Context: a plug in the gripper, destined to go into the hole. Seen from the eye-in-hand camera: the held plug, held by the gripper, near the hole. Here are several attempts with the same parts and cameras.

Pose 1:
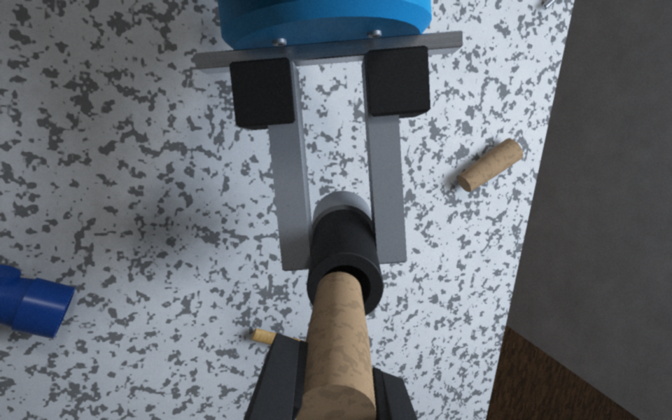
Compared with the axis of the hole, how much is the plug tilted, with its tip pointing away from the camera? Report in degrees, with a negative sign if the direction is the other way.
-7
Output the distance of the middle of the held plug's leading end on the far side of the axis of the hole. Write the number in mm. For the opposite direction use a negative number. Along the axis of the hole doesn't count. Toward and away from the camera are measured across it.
-4
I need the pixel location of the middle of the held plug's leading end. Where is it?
(339, 290)

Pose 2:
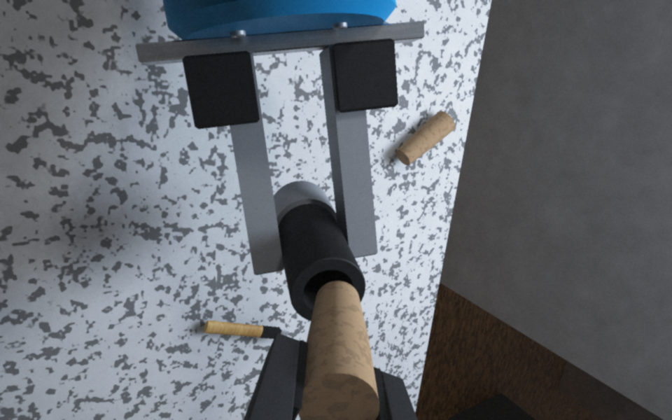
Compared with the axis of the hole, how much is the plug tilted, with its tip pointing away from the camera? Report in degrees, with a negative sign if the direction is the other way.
+9
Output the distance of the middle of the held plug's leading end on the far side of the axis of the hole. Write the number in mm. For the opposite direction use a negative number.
-2
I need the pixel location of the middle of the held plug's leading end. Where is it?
(337, 300)

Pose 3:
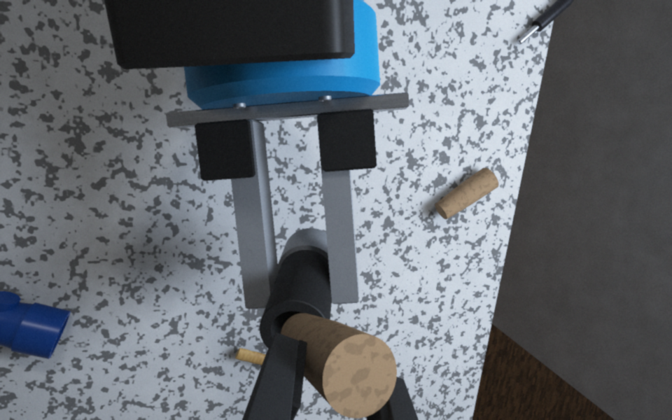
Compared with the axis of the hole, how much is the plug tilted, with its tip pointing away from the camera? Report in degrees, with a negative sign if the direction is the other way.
+27
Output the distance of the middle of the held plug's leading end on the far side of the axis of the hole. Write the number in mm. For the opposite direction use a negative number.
-14
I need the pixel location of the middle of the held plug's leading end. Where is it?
(301, 335)
